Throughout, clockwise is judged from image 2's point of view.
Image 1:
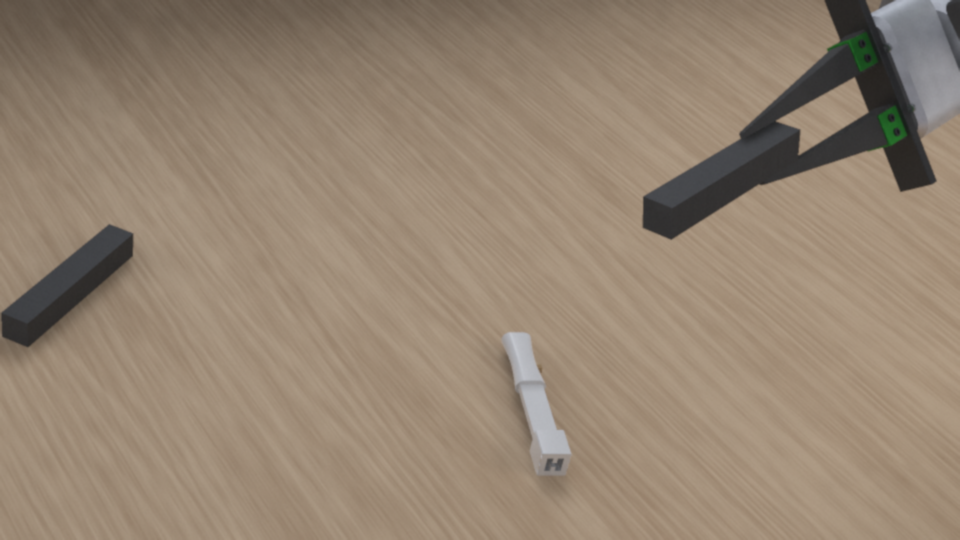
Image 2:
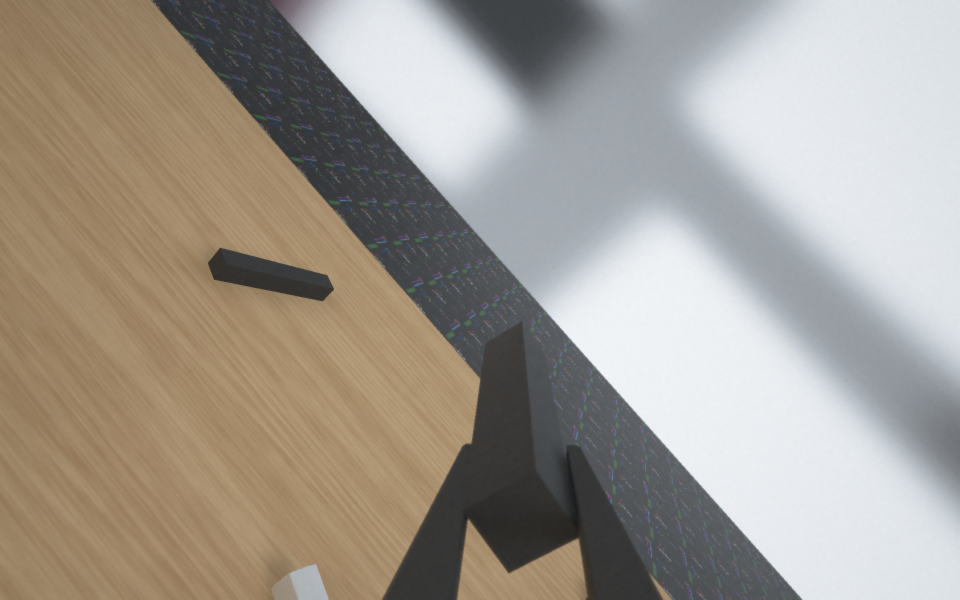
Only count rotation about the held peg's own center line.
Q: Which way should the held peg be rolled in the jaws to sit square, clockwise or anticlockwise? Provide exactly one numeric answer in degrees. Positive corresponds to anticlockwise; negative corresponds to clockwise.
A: -32

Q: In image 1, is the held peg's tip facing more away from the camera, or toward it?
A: Toward

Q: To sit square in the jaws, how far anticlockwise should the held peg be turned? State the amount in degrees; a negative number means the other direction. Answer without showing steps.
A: -32
